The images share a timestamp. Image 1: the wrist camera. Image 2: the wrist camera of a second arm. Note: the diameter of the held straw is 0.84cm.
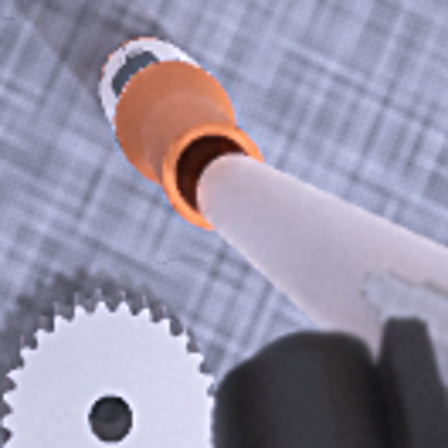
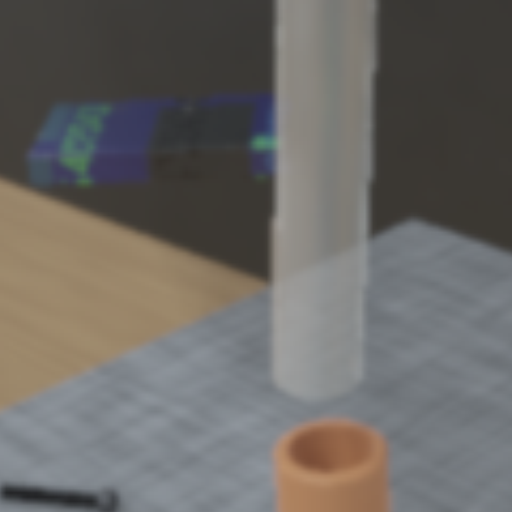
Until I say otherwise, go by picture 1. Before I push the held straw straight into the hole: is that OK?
Not yet. Tilt the held straw's tail end 4° toward the bottom of the picture, pivoting on its tip. Shift the held straw 0.12 cm to the left and 0.06 cm toward the top of the picture. Then slide it straight in.
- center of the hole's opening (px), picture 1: (214, 175)
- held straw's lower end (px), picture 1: (236, 195)
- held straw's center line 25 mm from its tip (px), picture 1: (274, 221)
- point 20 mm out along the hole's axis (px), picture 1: (238, 207)
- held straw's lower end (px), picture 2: (317, 376)
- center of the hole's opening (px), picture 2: (330, 448)
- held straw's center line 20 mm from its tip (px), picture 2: (322, 192)
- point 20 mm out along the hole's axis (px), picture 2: (321, 273)
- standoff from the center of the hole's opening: 0.91 cm
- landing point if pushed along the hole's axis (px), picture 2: (321, 453)
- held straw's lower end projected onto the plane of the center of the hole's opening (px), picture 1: (225, 181)
